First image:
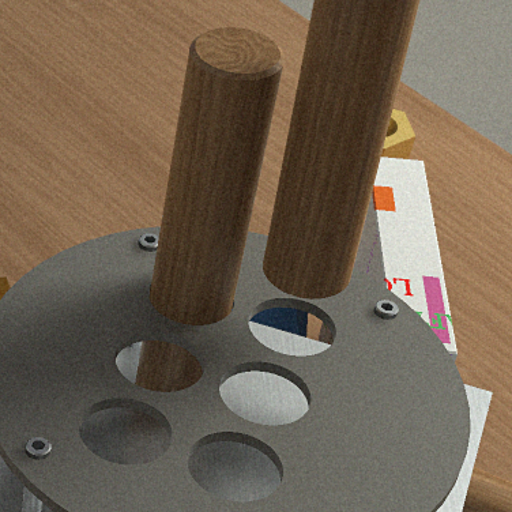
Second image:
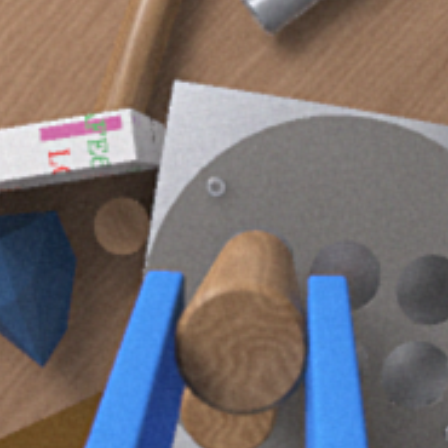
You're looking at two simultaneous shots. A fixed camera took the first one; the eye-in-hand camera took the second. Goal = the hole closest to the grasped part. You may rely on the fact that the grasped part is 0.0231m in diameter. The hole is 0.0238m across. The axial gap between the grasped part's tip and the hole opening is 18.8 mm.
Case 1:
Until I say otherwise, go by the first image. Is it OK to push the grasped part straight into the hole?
Yes. It's lined up and straight, so guide it straight in.
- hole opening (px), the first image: [292, 326]
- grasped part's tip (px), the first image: [305, 273]
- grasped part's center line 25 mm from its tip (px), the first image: [322, 198]
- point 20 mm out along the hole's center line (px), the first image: [306, 270]
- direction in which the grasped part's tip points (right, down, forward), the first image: [0.00, 0.71, 0.71]
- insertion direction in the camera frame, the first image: [-0.02, 0.71, 0.70]
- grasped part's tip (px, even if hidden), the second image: [255, 268]
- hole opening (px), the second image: [258, 263]
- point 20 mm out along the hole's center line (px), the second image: [255, 269]
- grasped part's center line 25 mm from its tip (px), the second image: [254, 279]
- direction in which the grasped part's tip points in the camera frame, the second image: [-0.04, -0.10, 0.99]
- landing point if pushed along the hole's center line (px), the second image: [257, 263]
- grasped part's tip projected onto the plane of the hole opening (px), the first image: [292, 326]

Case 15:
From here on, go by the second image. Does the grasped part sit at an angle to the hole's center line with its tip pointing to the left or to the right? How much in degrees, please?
1° left
